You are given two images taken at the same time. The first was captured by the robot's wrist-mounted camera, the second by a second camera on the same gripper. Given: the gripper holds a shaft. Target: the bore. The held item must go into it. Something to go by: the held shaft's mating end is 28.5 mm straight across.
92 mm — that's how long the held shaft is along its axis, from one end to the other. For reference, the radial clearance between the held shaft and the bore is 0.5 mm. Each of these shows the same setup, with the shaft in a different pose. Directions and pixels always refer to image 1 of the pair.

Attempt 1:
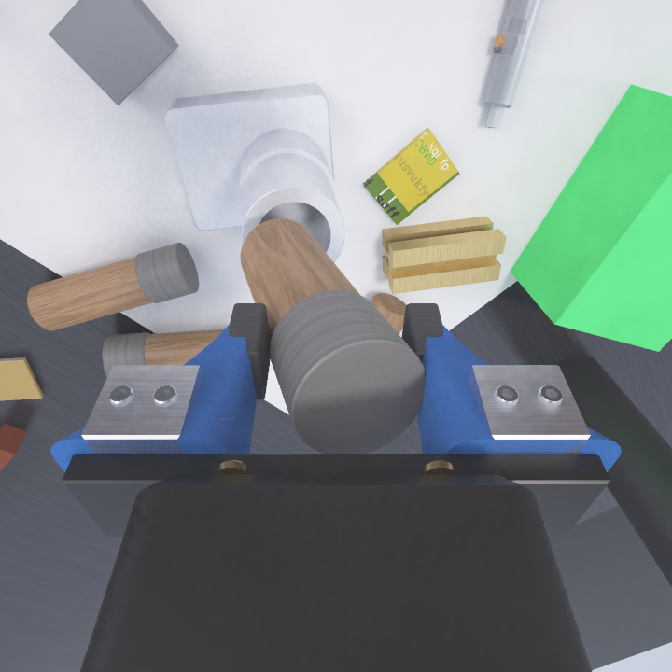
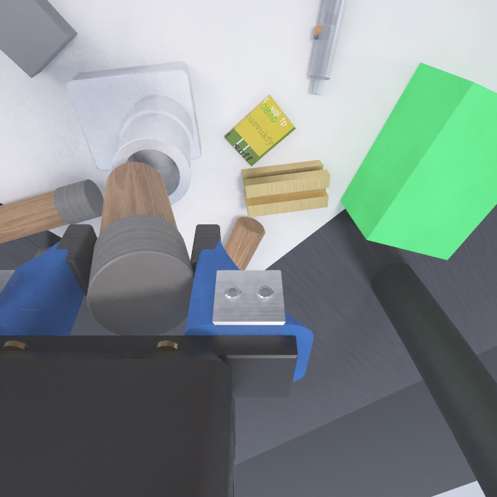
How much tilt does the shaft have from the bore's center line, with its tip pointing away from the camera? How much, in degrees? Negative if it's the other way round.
7
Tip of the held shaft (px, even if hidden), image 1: [278, 254]
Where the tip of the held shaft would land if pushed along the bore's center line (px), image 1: [276, 239]
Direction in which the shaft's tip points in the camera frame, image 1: [-0.29, -0.48, 0.82]
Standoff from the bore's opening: 12.9 mm

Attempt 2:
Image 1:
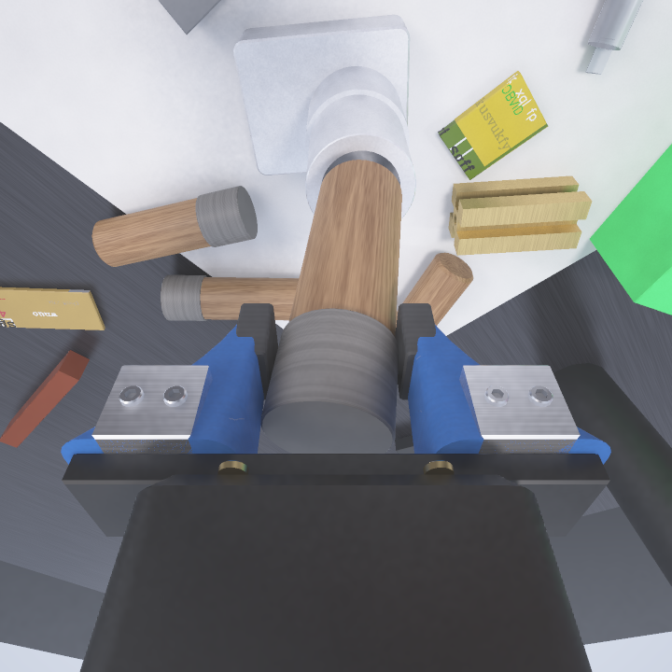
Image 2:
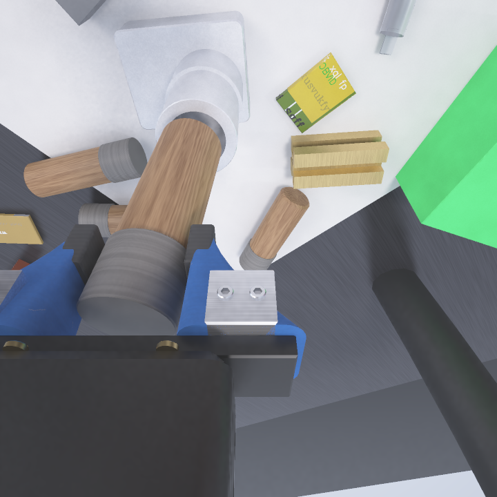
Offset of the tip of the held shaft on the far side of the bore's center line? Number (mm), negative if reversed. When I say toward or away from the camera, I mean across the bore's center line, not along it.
-4.1
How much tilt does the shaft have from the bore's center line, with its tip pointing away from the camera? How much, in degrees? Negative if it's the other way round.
-7
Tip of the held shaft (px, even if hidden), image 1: [361, 194]
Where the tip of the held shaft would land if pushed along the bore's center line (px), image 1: [359, 179]
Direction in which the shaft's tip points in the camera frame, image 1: [0.12, -0.78, 0.62]
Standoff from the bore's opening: 11.1 mm

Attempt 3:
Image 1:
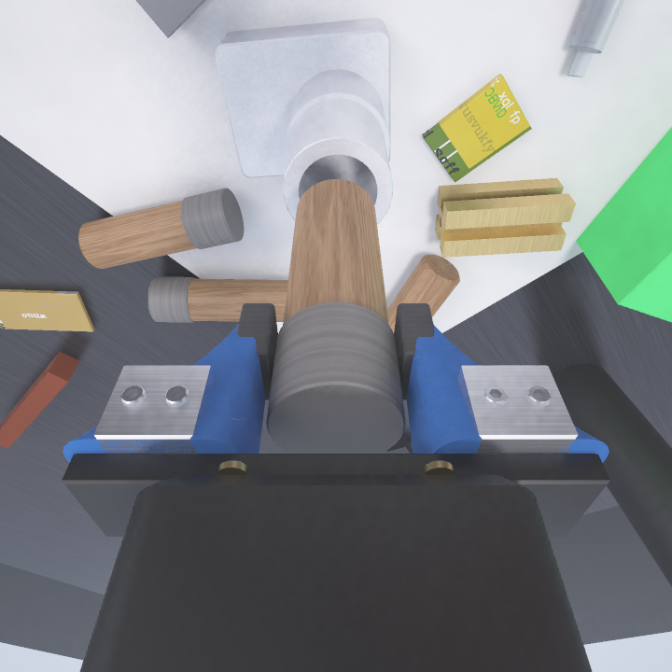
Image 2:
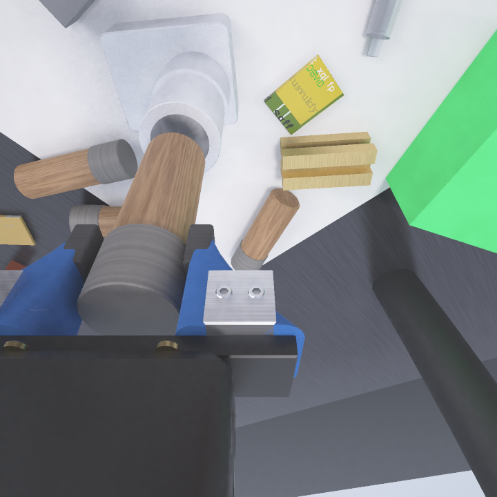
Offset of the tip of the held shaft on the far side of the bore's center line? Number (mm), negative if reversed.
2.7
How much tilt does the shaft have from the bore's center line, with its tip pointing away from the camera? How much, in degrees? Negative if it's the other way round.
0
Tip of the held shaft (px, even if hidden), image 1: [335, 213]
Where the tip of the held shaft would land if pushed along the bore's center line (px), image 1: [335, 200]
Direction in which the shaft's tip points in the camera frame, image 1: [0.00, -0.70, 0.72]
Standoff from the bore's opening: 10.1 mm
